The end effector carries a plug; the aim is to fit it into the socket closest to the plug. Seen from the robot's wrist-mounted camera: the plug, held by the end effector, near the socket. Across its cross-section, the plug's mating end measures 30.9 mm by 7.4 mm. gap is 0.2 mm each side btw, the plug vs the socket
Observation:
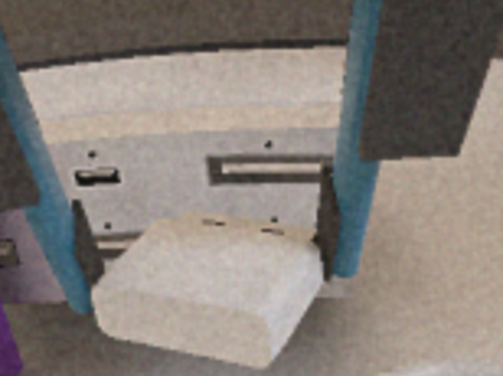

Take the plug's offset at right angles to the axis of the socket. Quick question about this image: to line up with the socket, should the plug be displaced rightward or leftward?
It should be displaced rightward.
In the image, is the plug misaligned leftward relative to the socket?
Yes
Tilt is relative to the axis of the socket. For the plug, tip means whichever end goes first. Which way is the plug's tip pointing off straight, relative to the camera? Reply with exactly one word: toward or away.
toward
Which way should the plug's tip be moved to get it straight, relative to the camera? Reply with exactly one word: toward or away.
away
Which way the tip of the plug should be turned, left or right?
It should be turned to the left.
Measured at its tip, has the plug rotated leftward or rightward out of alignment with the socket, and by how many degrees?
Rightward, 17°
